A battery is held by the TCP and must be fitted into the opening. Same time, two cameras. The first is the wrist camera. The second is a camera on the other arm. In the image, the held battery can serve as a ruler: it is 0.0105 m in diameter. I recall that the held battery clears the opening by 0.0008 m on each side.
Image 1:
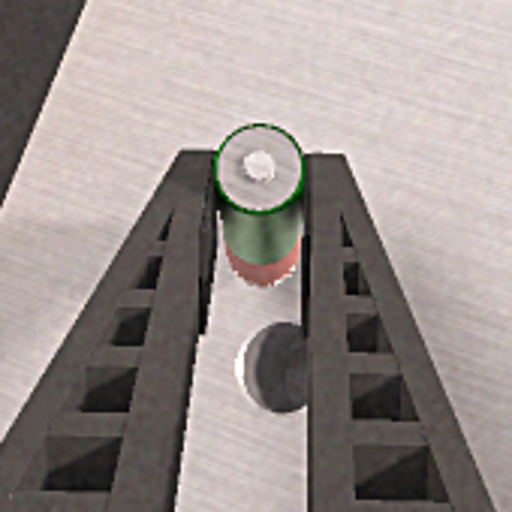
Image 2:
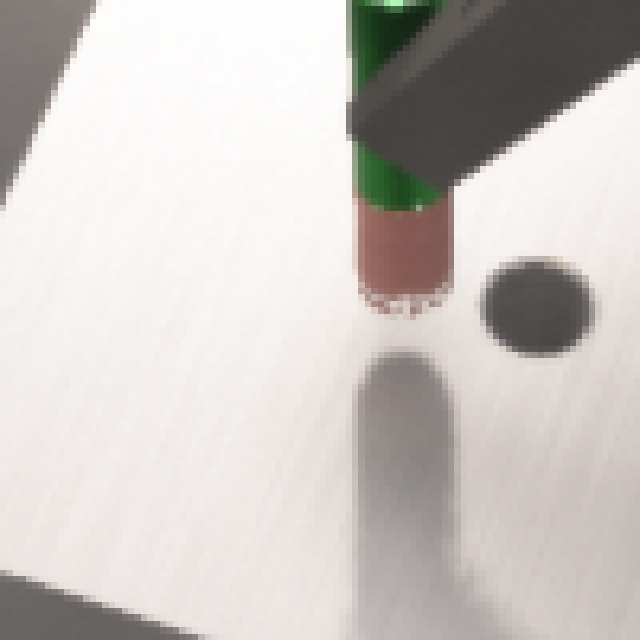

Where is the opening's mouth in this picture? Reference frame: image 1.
[282, 367]
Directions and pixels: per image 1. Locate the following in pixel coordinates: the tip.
[263, 249]
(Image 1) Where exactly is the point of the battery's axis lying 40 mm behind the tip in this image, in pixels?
[259, 177]
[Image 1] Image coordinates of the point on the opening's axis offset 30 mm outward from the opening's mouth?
[224, 349]
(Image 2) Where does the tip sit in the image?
[405, 283]
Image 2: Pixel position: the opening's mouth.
[538, 306]
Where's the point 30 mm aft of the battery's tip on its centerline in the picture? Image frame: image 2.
[399, 75]
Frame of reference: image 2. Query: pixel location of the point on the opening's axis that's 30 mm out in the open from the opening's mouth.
[562, 157]
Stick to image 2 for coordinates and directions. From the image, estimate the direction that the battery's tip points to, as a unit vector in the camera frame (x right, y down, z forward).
[0.07, 0.66, 0.75]
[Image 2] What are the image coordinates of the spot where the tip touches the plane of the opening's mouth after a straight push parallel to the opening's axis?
[402, 316]
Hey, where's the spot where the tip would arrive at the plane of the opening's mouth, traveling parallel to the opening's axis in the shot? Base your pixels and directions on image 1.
[274, 256]
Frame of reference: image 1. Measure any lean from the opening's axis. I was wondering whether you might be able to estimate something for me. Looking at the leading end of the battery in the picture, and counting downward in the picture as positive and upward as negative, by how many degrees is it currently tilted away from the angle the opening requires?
+3.3°
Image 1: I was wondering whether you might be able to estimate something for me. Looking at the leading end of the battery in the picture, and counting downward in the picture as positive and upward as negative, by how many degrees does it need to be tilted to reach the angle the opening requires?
-3.3°
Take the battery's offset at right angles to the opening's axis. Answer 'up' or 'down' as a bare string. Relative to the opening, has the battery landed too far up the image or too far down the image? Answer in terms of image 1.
up
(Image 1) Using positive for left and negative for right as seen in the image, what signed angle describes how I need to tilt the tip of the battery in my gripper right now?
-13.7°
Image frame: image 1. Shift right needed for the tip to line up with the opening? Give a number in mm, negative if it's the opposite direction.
1.3
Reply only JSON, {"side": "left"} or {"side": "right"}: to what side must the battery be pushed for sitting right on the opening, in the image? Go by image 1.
{"side": "right"}
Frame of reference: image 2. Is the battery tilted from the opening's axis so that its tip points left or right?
right
